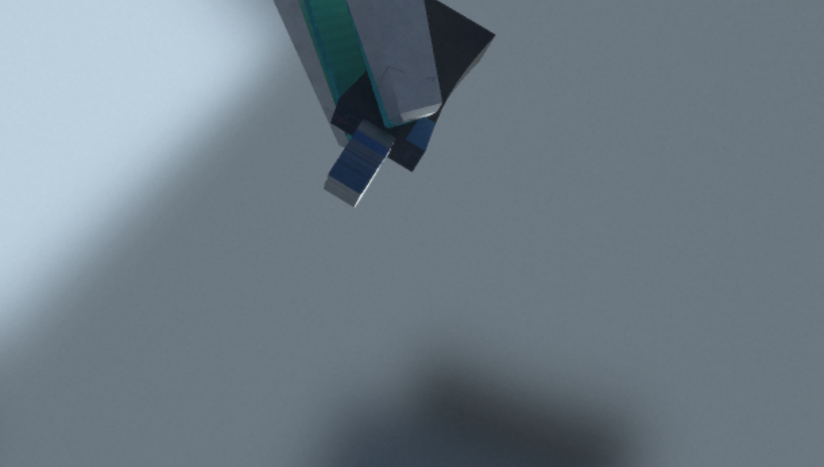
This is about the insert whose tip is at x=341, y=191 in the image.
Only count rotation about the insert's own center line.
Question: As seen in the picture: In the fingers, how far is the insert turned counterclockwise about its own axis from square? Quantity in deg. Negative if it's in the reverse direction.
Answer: 19
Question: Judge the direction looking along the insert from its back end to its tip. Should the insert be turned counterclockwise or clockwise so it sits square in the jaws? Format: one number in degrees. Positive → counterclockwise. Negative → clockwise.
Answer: 19
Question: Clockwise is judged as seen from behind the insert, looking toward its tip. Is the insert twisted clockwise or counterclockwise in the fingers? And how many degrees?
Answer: Clockwise, 19°
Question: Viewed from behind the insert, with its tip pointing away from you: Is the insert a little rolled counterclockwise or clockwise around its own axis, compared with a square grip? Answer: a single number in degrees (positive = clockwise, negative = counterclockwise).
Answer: 19
